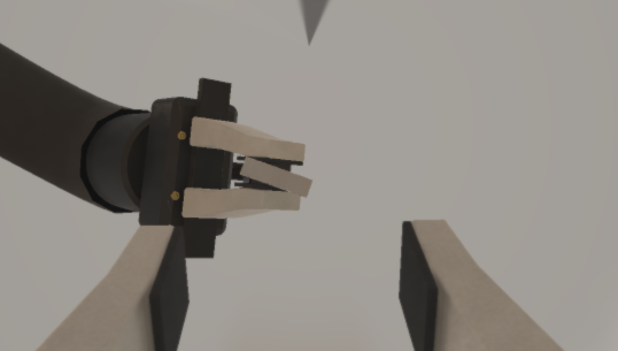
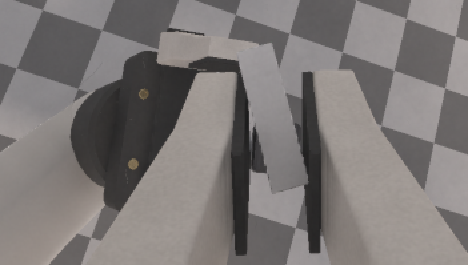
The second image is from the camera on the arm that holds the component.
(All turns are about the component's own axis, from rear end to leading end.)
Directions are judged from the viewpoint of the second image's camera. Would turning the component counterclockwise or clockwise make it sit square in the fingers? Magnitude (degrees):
Clockwise, 14°
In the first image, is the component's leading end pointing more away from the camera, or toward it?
Toward
